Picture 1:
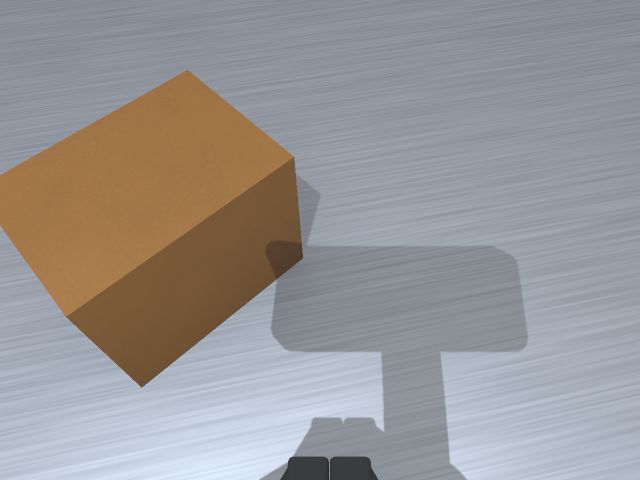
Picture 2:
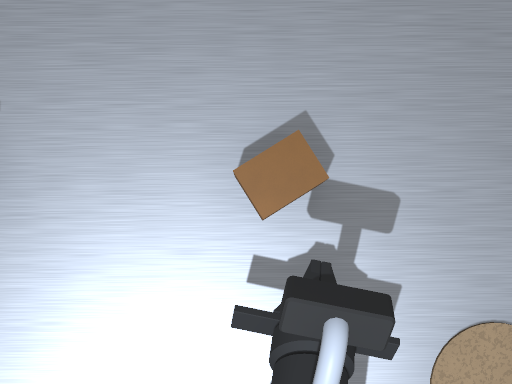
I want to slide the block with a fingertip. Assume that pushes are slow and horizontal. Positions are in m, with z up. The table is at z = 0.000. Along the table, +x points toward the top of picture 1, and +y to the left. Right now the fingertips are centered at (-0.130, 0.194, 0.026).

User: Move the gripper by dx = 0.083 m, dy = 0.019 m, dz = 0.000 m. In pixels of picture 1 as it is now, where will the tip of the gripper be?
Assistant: (259, 158)

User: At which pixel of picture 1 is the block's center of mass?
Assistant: (164, 229)

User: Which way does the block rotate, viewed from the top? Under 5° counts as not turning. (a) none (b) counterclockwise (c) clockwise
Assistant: b

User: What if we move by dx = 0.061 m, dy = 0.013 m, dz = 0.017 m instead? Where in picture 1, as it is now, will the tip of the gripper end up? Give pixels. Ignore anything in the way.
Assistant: (272, 178)
